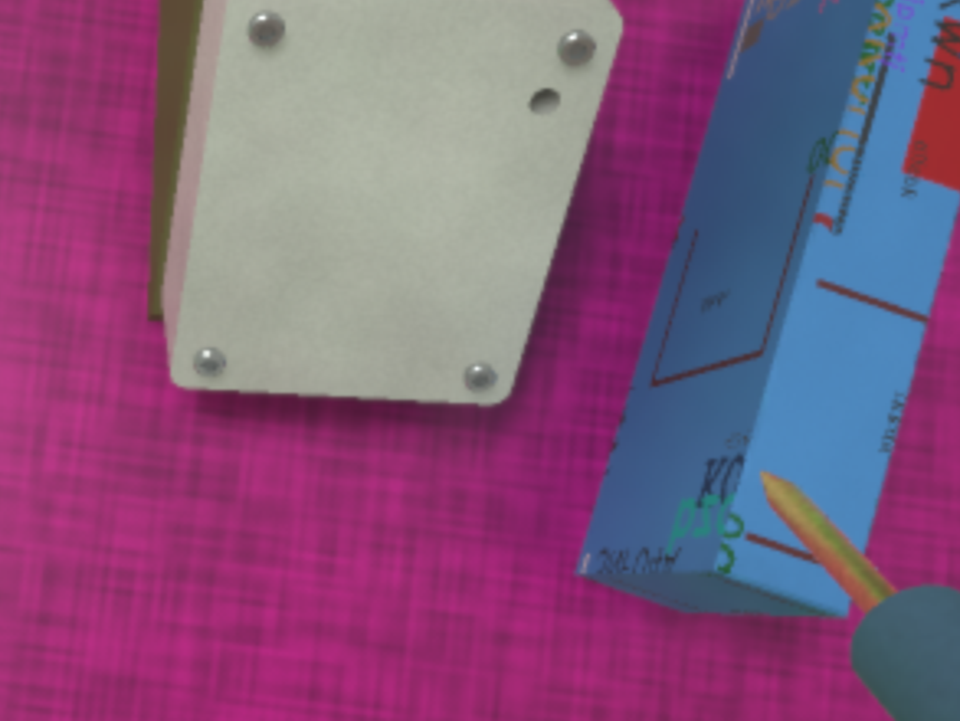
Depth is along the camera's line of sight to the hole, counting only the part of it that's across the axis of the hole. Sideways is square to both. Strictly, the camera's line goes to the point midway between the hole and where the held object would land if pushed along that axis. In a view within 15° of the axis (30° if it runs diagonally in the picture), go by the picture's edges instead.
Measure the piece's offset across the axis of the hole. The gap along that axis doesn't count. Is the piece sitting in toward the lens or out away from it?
out
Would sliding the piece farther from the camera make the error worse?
Yes
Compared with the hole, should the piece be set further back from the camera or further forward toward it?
Further forward
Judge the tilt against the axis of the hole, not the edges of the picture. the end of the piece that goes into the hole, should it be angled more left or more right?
right
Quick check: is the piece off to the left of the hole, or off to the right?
It's off to the right.
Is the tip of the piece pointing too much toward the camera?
No
